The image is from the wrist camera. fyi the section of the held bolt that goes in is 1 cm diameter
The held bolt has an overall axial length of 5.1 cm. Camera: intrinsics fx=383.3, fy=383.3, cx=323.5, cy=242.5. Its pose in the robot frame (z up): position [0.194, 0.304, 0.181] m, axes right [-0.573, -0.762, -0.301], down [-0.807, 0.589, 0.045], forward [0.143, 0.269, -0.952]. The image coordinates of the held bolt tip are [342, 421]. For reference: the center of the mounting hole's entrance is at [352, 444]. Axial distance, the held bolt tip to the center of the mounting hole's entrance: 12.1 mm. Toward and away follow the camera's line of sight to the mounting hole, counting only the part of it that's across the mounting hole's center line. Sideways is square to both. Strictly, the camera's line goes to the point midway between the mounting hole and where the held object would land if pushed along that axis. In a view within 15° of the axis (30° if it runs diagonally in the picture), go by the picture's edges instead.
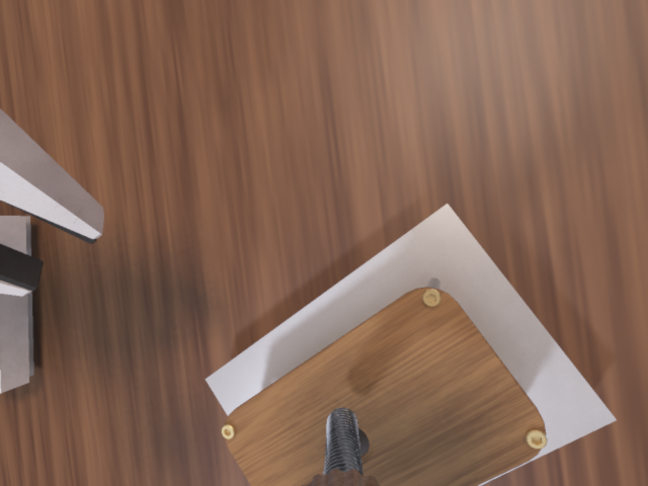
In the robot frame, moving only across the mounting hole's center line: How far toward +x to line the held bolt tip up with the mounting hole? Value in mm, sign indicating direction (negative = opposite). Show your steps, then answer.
Move to the right ≈ 6.0 mm, along [-0.87, -0.50, 0.00]
Move away from the viewer ≈ 12.7 mm, along [-0.50, 0.87, 0.00]
x: 6.0 × -0.87 + 12.7 × -0.5 = -11.6 mm
=> -11.6

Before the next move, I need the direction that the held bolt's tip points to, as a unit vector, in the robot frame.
[0.15, 0.22, -0.96]

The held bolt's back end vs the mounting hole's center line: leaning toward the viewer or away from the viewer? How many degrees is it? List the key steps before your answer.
Tip at [342, 421]
20 mm back along its center line: [343, 459]
If it were straight, that would be at [323, 457]
The difference has a component of 7.7 px toward the viewer
At about 3.37 px/mm, that's 7.7 / 3.37 = 2.3 mm
Its back end leans asin(2.3 / 20) = 7° that way, so its tip points away from the viewer
=> toward, 7°

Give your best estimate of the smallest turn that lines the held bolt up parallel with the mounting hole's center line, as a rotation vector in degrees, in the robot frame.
[-13, 9, 0]

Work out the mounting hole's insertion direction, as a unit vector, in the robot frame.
[0.00, 0.00, -1.00]

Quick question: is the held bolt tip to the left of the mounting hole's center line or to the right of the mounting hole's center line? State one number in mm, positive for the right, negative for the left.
-6.0

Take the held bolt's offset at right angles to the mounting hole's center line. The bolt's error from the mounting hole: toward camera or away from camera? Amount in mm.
Toward camera, 12.7 mm.

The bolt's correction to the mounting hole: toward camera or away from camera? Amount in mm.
Away from camera, 12.7 mm.
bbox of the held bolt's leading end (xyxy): [327, 406, 357, 436]
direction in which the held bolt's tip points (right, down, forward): [0.04, -0.04, 1.00]
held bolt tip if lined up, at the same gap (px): [343, 464]
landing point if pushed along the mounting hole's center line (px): [351, 404]
